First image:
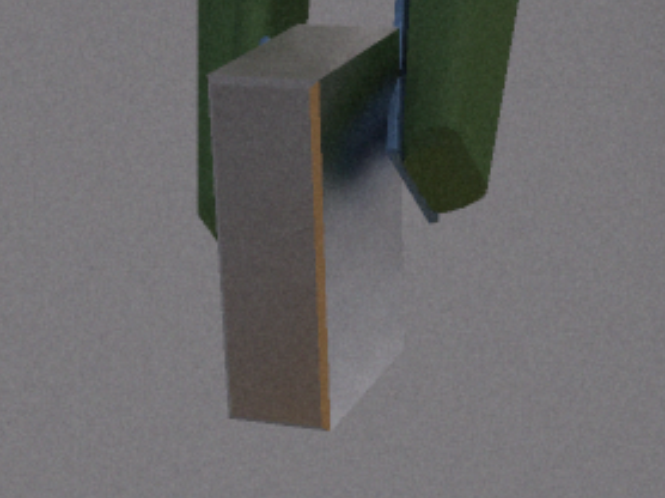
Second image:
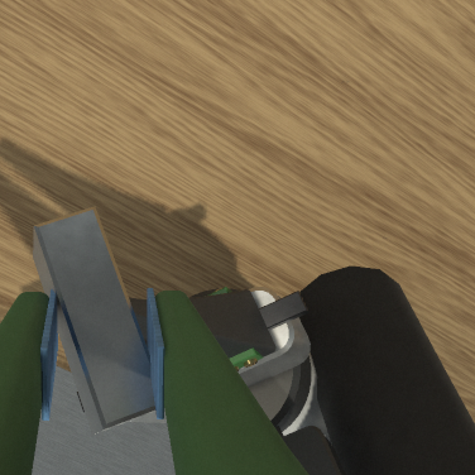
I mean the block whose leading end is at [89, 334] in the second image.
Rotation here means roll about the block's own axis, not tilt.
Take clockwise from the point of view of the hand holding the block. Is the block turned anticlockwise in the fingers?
yes

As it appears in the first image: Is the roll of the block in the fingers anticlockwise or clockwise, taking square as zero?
clockwise

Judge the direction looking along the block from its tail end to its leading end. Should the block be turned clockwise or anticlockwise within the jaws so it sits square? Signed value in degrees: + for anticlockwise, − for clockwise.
-19

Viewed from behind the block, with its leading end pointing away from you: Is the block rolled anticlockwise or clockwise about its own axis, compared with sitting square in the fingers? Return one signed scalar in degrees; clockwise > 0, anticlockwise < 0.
-19
